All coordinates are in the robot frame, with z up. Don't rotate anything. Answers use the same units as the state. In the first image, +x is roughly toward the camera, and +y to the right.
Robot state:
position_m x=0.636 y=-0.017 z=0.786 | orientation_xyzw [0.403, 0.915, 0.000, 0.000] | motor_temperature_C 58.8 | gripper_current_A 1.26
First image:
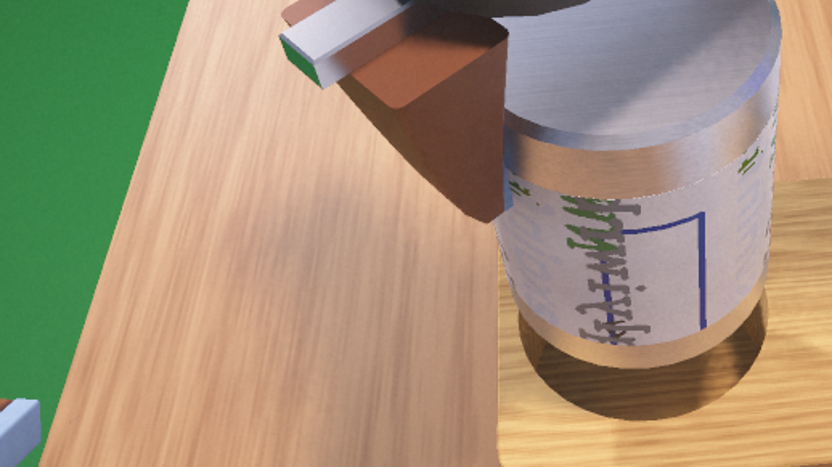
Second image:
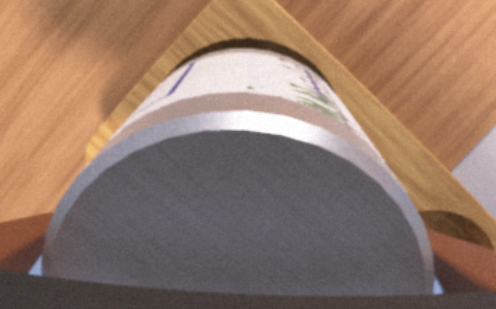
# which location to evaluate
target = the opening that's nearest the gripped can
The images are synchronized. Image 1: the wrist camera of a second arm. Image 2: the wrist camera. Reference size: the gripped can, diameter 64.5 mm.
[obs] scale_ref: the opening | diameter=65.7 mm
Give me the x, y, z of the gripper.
x=0.636 y=-0.017 z=0.786
